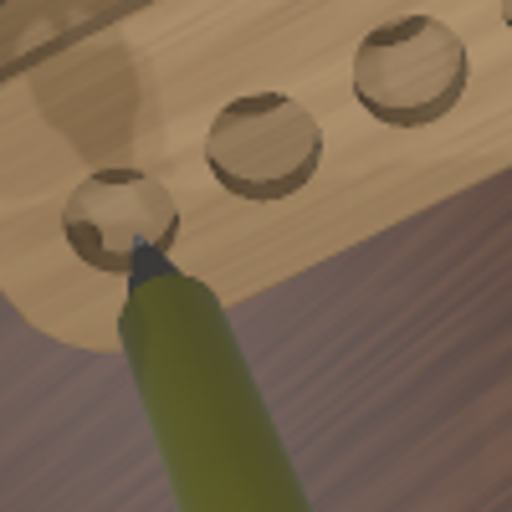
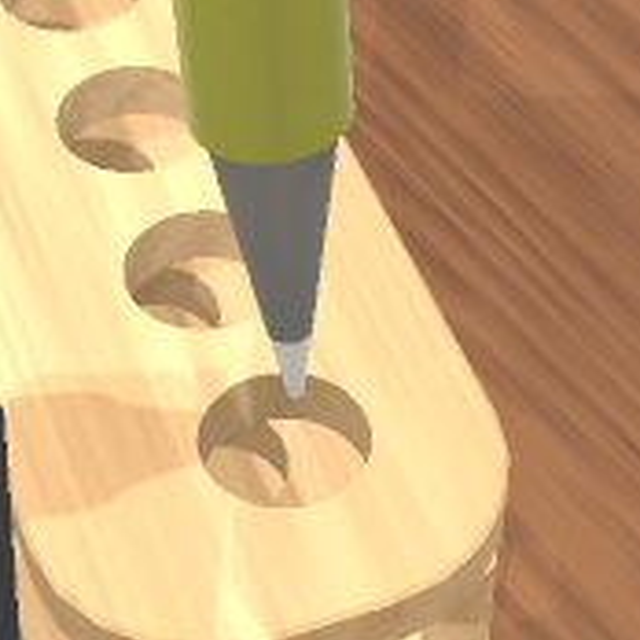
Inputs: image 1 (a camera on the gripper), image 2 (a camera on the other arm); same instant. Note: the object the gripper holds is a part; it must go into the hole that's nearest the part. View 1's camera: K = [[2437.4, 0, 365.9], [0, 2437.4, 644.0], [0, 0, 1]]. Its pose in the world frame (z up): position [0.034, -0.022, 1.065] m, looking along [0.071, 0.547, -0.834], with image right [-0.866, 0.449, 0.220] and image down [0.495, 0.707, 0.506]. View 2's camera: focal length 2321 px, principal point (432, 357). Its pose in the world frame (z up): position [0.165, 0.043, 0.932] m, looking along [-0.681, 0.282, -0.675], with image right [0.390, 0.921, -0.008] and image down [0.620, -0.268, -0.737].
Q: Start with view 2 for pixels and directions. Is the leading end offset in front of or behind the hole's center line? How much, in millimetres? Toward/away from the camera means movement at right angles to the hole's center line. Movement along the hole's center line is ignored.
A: 1.6 mm behind
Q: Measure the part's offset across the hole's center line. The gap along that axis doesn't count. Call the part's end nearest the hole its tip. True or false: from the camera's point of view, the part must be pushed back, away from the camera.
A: False
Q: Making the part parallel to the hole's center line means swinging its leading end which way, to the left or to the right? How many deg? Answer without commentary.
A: 4° left
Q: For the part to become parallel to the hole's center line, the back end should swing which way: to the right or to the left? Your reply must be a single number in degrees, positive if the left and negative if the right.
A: -4
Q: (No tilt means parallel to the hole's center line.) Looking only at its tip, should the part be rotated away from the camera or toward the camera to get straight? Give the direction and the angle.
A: Away from the camera, 7°
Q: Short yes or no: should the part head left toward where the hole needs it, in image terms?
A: Yes
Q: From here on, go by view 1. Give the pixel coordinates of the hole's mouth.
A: (121, 221)
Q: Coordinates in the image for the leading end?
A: (137, 238)
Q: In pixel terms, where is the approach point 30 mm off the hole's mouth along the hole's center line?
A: (128, 351)
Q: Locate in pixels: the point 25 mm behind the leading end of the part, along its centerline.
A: (172, 327)
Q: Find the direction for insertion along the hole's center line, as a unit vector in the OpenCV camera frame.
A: [-0.11, -0.56, 0.82]
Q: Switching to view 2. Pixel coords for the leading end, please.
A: (295, 393)
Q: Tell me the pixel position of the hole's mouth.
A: (284, 438)
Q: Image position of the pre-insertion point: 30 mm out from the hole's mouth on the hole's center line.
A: (281, 130)
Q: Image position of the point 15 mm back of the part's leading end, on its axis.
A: (280, 227)
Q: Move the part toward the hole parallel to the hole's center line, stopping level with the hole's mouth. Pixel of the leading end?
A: (295, 421)
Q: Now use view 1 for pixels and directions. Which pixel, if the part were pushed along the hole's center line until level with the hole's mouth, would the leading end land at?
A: (136, 225)
